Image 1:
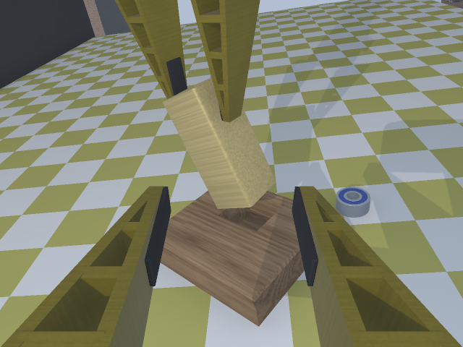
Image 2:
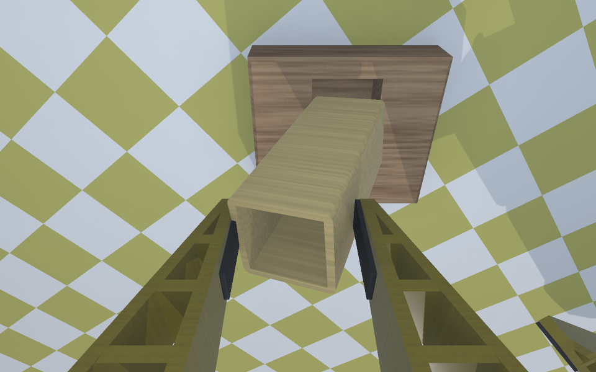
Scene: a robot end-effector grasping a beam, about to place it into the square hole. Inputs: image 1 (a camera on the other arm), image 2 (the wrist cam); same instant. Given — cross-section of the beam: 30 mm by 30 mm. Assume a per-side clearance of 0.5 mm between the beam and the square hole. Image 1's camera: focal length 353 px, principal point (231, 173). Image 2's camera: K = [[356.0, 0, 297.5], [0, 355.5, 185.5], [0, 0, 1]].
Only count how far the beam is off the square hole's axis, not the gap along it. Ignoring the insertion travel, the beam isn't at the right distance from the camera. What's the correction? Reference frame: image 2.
Bring it closer to the camera.
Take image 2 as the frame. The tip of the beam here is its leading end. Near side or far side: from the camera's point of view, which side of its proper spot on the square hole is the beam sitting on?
Far side
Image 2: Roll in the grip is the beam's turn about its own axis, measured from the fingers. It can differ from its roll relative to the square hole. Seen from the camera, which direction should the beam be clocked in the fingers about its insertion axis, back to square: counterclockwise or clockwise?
clockwise
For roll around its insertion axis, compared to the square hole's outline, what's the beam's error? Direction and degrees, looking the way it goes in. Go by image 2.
Counterclockwise 4.9°
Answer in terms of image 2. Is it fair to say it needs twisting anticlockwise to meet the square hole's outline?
No
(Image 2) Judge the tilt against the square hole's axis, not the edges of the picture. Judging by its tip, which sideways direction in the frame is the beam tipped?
Right
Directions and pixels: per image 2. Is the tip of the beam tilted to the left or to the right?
The tip is tilted to the right.
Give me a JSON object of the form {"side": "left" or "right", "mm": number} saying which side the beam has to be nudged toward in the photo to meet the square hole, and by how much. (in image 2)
{"side": "right", "mm": 0.7}
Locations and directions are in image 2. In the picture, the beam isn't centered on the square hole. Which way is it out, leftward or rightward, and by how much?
Leftward, 0.7 mm
